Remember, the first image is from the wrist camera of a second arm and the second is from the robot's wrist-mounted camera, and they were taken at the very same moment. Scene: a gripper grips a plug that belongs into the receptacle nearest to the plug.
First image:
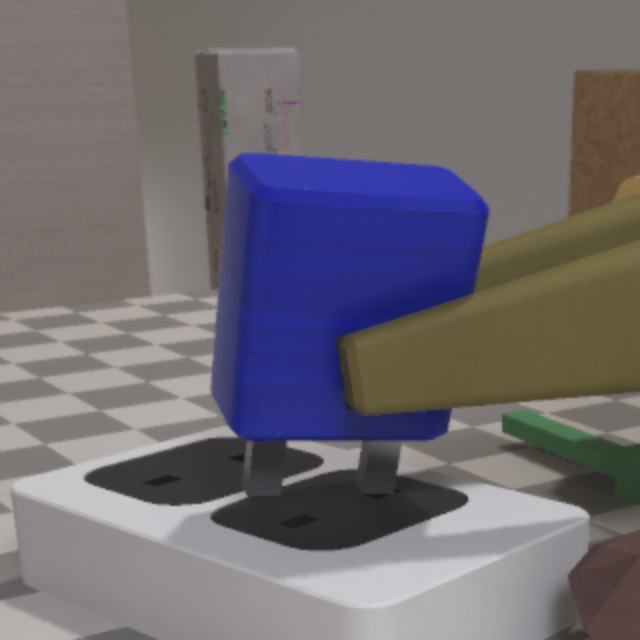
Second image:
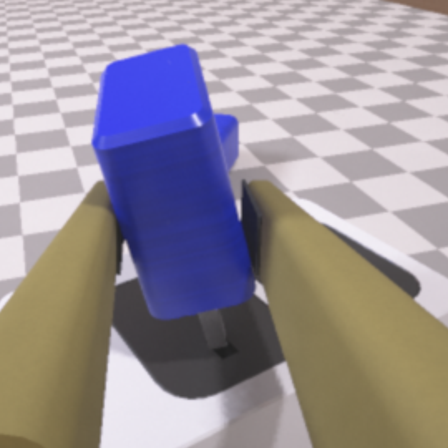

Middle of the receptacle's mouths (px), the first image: (341, 506)
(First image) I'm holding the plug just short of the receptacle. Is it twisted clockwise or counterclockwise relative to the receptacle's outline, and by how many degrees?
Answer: Clockwise, 28.2 degrees.
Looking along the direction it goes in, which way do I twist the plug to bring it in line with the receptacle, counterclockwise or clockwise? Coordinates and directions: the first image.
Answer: Twist it 28.2° counterclockwise.
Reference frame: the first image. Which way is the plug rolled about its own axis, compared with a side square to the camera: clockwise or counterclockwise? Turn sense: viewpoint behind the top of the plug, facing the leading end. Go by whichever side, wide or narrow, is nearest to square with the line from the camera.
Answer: Counterclockwise
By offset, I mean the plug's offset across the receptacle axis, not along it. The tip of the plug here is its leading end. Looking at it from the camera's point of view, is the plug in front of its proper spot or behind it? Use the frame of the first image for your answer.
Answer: behind
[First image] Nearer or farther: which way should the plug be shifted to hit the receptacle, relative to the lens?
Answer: Nearer
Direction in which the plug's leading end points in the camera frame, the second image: [0.26, 0.88, 0.39]
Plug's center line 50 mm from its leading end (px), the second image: (157, 117)
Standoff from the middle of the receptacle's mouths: 1.8 mm
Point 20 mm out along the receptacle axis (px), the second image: (191, 242)
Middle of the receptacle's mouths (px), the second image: (194, 318)
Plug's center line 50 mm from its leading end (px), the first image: (354, 223)
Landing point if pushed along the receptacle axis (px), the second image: (211, 309)
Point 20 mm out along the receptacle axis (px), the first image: (337, 398)
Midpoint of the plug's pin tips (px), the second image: (211, 302)
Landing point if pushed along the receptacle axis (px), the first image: (318, 501)
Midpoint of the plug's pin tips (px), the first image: (318, 492)
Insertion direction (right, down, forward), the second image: [0.05, 0.95, 0.31]
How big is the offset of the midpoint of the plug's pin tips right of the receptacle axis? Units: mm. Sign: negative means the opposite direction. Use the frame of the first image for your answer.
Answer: -4.1
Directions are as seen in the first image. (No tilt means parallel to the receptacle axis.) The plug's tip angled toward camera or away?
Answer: away
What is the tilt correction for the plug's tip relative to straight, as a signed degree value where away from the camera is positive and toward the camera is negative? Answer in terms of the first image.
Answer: -10.0°
